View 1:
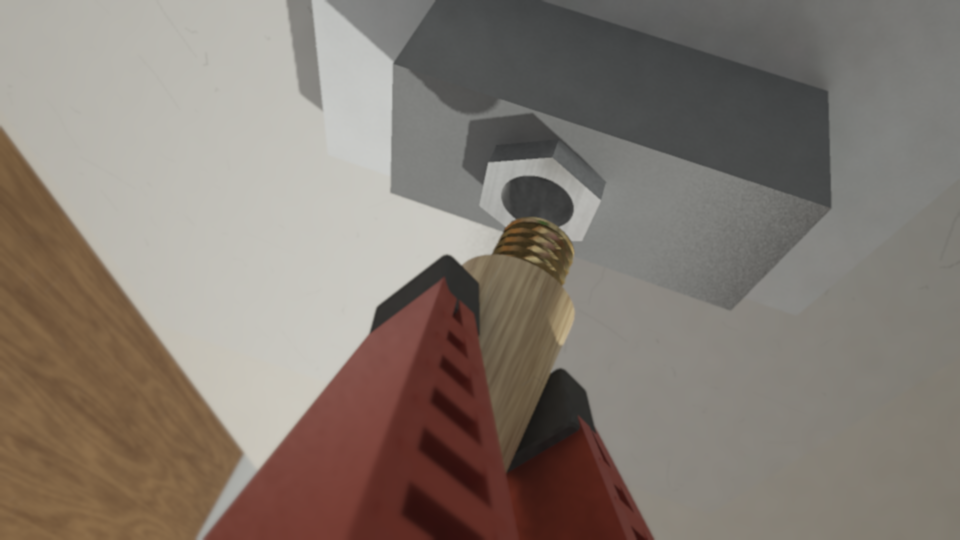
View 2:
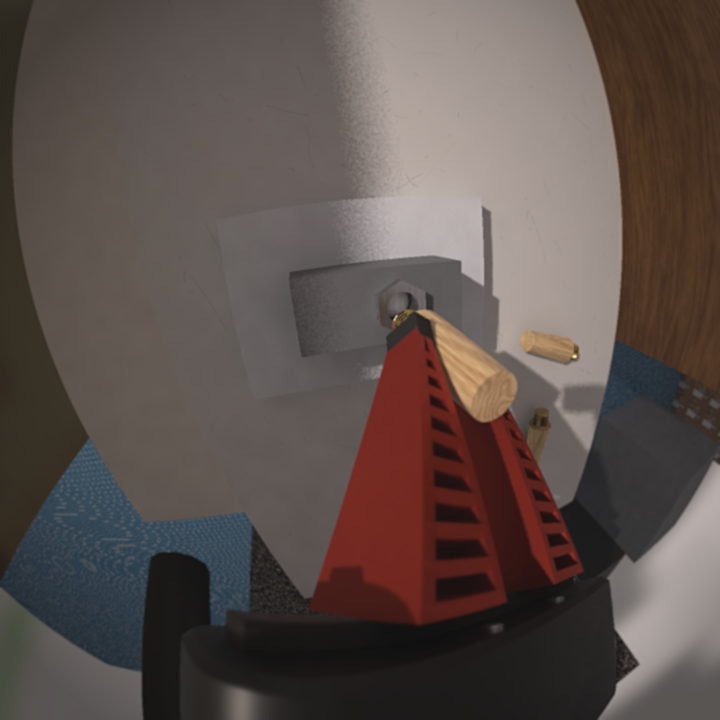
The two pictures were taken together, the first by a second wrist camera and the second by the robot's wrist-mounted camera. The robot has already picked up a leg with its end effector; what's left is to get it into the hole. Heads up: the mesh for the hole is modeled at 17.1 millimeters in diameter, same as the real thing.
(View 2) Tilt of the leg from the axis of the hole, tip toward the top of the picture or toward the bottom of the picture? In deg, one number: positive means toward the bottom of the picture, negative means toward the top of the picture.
-3
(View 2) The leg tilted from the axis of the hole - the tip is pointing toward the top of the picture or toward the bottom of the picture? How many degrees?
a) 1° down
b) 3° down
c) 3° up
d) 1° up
c
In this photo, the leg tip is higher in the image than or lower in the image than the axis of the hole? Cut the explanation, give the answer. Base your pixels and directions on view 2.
Lower
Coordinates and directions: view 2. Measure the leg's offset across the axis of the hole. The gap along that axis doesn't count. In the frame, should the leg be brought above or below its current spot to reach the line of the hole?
Above
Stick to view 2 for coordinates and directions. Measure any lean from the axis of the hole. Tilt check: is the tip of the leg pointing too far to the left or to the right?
left
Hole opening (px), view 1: (536, 203)
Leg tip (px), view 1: (538, 243)
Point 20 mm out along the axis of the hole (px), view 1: (512, 271)
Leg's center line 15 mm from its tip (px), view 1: (514, 297)
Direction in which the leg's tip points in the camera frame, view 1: [0.37, -0.70, 0.61]
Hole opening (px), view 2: (403, 308)
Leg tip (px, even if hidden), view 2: (406, 324)
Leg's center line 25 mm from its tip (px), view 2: (431, 343)
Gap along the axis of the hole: 14 mm
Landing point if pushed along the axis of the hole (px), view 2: (397, 317)
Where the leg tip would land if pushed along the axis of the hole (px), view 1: (555, 195)
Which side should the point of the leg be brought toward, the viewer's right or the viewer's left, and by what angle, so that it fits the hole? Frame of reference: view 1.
The viewer's left, 4°
